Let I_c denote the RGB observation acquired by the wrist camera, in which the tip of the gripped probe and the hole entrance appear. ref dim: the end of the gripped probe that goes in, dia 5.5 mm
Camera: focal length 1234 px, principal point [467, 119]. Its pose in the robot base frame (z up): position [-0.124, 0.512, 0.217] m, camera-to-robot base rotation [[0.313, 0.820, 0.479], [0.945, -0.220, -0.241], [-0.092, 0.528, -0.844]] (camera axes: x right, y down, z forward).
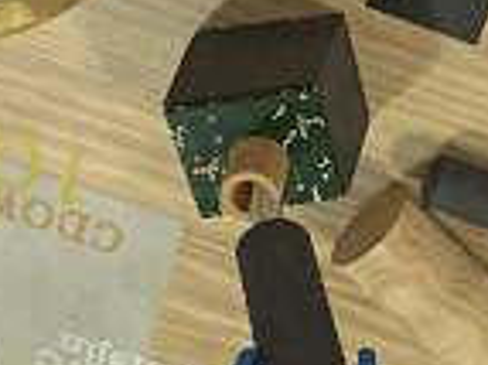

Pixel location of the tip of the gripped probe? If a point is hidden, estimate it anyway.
[258, 183]
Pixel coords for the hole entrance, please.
[249, 197]
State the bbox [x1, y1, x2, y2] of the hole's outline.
[230, 181, 269, 213]
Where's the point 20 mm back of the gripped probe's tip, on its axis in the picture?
[276, 258]
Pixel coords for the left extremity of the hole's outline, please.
[230, 192]
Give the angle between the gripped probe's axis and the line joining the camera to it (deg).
37
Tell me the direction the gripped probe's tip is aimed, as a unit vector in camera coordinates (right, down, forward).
[-0.28, -0.54, 0.80]
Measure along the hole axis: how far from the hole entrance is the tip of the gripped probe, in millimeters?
9 mm
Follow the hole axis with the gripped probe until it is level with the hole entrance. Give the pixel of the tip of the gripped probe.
[266, 152]
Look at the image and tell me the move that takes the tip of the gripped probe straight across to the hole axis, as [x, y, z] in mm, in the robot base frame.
[7.8, -6.4, 0.5]
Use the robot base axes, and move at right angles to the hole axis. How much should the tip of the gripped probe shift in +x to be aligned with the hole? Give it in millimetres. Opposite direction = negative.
+8
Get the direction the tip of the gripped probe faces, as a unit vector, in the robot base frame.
[-0.15, -0.33, -0.93]
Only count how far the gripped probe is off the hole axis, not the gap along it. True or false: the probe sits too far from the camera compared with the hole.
False
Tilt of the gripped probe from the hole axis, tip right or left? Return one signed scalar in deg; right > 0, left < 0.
-16
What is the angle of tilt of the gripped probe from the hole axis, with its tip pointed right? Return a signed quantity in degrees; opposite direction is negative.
-16
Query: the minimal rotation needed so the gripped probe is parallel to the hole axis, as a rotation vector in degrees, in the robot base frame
[14, -8, 1]
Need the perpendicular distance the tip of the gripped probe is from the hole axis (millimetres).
10
